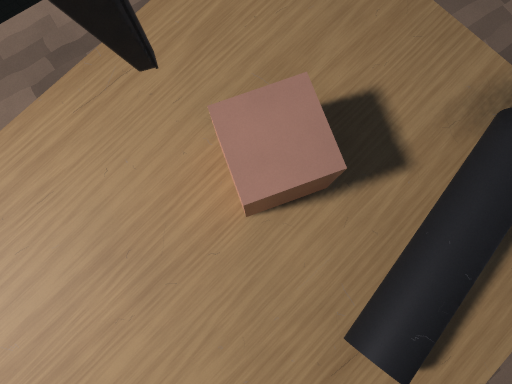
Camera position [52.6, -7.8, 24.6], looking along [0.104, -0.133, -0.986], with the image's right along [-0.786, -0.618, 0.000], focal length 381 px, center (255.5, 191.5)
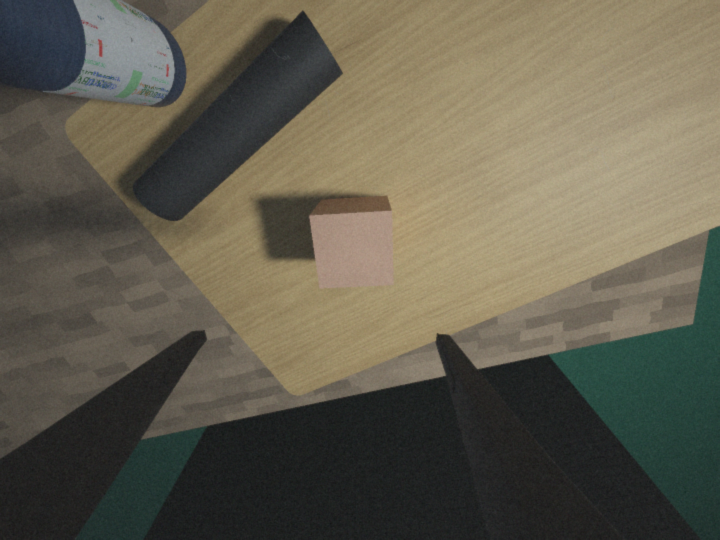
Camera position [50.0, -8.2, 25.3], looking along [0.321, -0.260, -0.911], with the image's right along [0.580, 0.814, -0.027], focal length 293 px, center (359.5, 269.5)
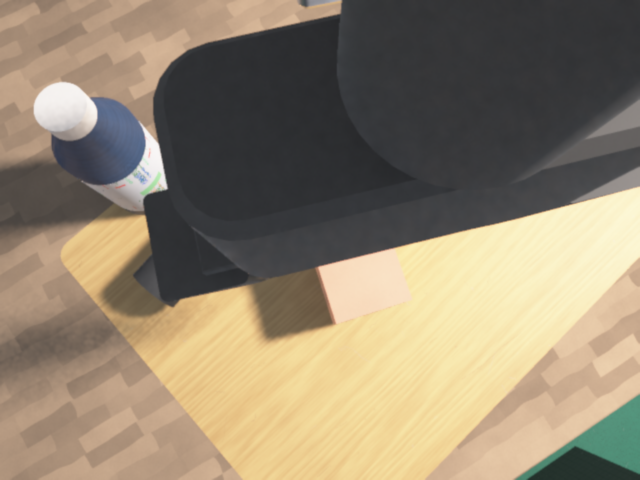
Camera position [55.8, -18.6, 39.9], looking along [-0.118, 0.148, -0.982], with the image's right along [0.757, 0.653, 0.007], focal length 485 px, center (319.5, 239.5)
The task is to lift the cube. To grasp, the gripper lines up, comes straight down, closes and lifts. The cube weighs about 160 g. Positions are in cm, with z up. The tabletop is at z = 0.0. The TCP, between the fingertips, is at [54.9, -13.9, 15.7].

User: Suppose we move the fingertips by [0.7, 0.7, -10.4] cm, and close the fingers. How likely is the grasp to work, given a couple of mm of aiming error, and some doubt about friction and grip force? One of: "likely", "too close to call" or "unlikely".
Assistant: likely

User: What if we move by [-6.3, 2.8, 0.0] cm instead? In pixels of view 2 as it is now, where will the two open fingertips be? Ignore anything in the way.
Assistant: [116, 155] and [415, 155]

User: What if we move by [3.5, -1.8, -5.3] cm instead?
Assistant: [270, 333] and [419, 335]
